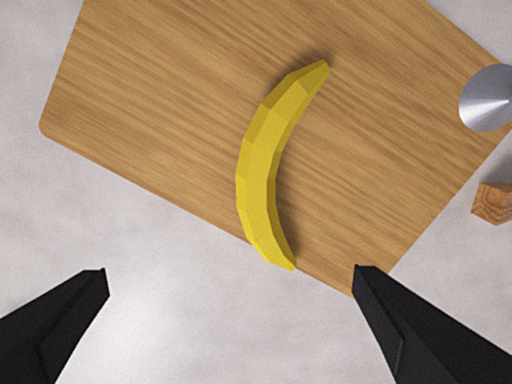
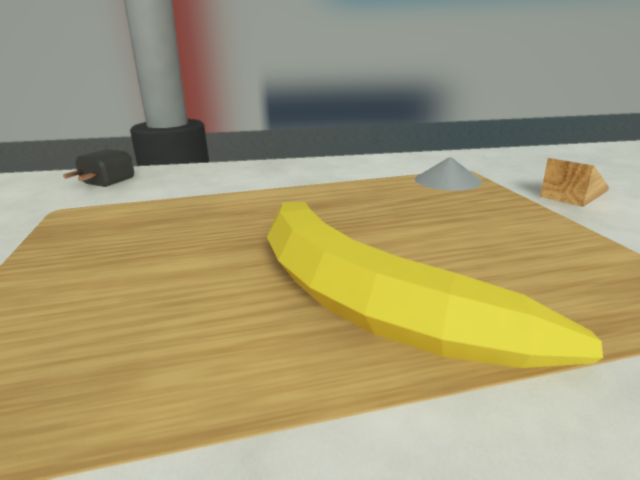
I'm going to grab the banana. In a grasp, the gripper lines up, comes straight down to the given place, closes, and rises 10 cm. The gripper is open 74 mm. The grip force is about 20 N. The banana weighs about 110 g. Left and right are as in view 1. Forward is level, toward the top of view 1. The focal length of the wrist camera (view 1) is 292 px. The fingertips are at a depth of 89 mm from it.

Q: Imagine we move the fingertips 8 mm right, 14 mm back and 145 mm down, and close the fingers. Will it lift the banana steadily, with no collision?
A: No
